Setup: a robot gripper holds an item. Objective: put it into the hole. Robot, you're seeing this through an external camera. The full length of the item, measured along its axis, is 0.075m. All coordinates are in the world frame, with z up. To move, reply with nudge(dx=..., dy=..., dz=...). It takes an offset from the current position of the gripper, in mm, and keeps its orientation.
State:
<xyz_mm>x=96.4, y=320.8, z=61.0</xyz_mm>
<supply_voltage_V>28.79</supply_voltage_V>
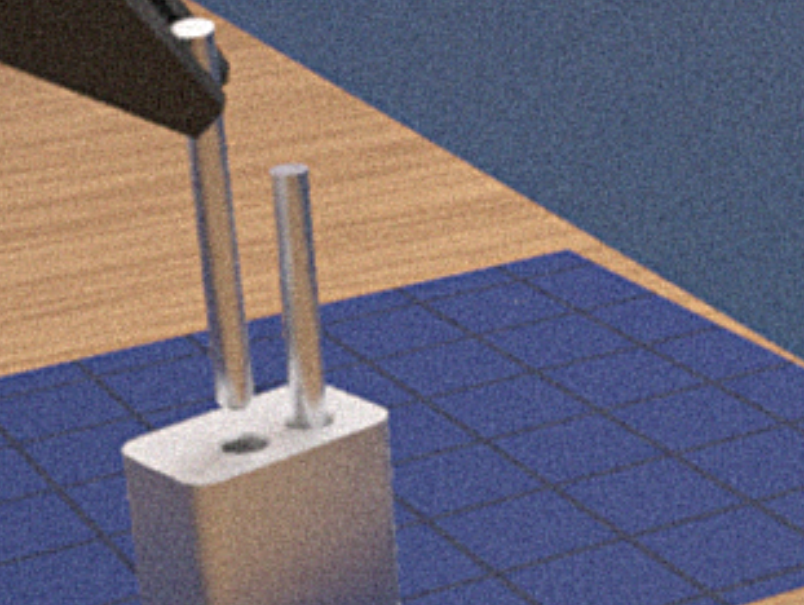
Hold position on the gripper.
nudge(dx=0.0, dy=0.0, dz=0.0)
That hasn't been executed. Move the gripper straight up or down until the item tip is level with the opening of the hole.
nudge(dx=0.0, dy=0.0, dz=-7.1)
